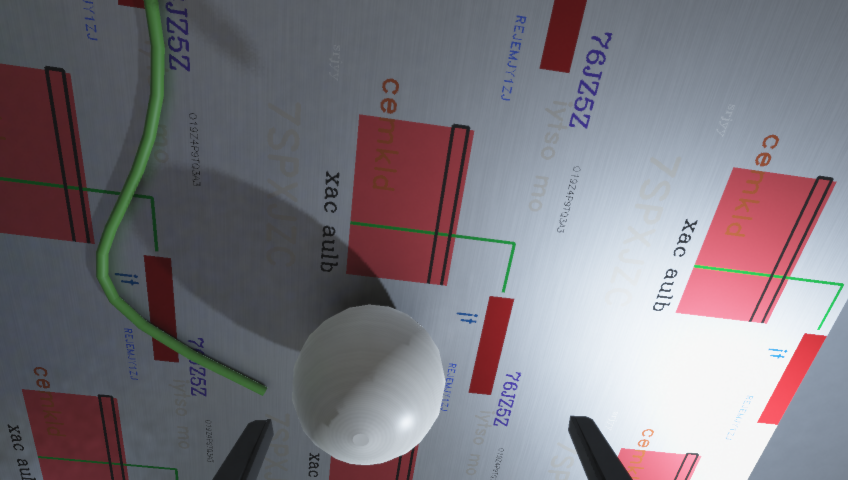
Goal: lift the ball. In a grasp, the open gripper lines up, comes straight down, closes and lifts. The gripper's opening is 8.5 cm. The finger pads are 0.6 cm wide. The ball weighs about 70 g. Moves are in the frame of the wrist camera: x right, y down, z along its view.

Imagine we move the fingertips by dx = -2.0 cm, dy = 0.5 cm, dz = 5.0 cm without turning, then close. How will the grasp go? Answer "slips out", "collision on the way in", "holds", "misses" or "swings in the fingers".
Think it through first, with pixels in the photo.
Open fingertips: [264, 386] and [478, 383]
Their height above the table: 3.3 cm
Way in: clear.
The fingers overlap it by 2.7 cm from their tips.
Width at the pads: 5.9 cm
Once gripped, the pads press on it about 10° from head-on.
Weight: about 70 g
Center of mass: [369, 380], 0.1 cm horizontally from the middle of where it's gripped
The pads can hold that.
Answer: holds
